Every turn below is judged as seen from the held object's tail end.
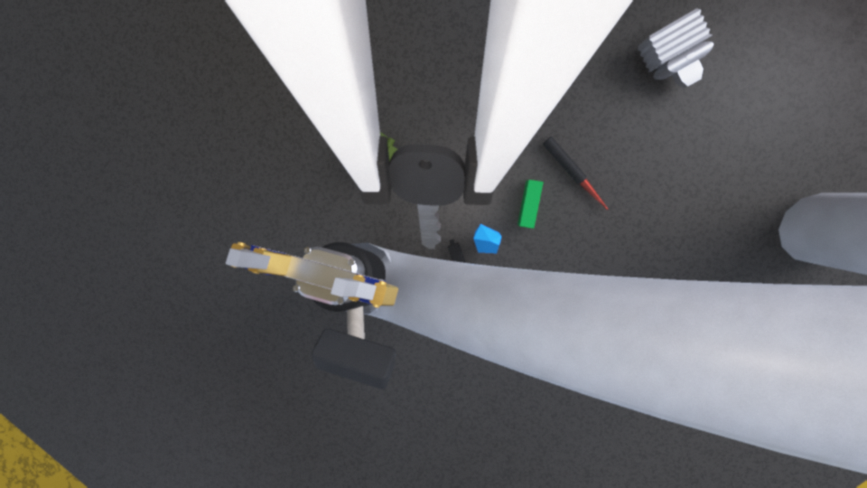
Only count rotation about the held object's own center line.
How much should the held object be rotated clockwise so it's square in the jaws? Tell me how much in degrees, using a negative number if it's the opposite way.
-7

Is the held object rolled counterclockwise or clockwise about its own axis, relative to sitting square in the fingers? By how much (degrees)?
clockwise, 7°
